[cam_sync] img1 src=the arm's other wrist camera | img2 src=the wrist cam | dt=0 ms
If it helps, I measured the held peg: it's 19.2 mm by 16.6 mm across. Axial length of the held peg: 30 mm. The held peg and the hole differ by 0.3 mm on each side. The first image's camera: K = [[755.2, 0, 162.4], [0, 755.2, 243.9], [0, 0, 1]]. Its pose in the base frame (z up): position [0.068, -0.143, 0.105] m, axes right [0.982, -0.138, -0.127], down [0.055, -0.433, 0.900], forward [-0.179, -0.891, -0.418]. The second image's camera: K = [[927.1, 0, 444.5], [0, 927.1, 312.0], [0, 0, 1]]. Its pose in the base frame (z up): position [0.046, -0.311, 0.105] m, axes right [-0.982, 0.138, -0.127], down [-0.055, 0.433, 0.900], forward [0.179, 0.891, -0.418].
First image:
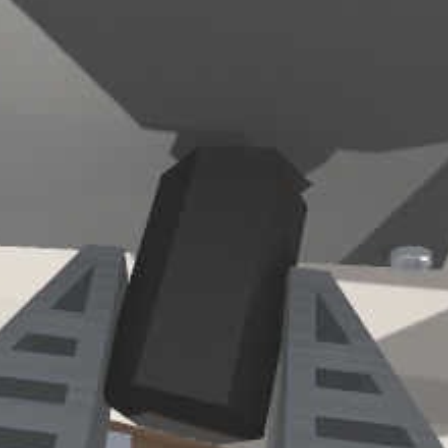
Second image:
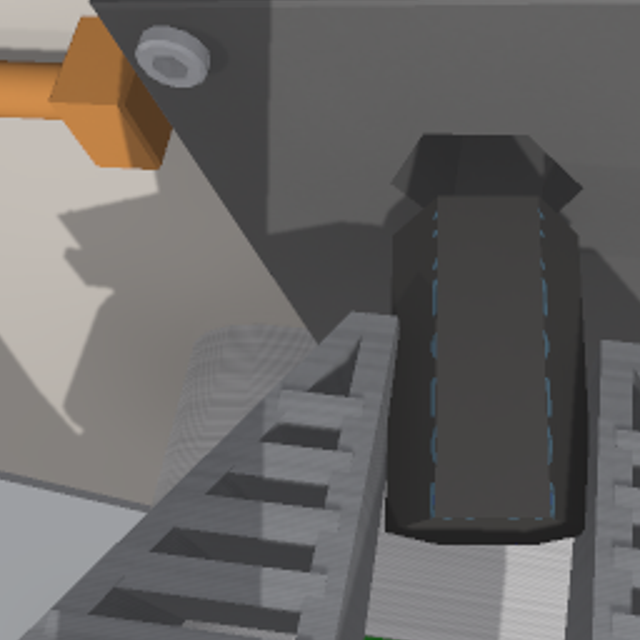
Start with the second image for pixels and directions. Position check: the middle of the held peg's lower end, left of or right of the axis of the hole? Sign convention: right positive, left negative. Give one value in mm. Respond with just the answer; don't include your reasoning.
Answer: 0.7
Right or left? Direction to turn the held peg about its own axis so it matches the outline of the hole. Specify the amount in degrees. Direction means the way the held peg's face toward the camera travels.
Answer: left, 8 deg
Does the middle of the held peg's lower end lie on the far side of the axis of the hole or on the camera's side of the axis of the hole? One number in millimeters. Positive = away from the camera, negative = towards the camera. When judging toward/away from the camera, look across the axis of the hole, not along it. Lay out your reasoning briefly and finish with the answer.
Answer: The second image: leading end at [485, 235], hole at [485, 185]
The first image: leading end at [233, 190], hole at [238, 181]
Let g be the gap along the axis, d the offset away from the second image's camera, and s the offset to the right in the second image
s ≈ 0.7 mm
In the second image it looks 5.0 mm out along the axis: 0.84 g + 0.54 d = 5.0
In the first image it looks 1.2 mm out along the axis: 0.87 g - 0.5 d - 0.03 s = 1.2
Solving: g = 3.6 mm, d = 3.7 mm
Answer: 3.7
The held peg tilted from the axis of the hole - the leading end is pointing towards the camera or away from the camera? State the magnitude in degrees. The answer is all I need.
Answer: towards, 3 deg
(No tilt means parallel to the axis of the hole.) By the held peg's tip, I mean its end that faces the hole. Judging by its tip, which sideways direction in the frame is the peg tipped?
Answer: Left
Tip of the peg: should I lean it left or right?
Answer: Right.
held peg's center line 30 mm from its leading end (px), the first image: [178, 414]
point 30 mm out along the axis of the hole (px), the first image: [216, 401]
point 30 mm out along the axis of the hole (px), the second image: [448, 472]
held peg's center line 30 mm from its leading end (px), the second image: [489, 529]
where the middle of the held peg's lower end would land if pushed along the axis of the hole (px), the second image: [489, 206]
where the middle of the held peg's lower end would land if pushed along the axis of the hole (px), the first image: [236, 166]
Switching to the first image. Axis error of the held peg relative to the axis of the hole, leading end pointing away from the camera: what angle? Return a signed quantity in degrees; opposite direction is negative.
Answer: 3
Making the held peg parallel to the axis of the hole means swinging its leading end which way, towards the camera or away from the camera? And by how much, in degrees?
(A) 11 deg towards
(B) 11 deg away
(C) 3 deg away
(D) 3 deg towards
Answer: D
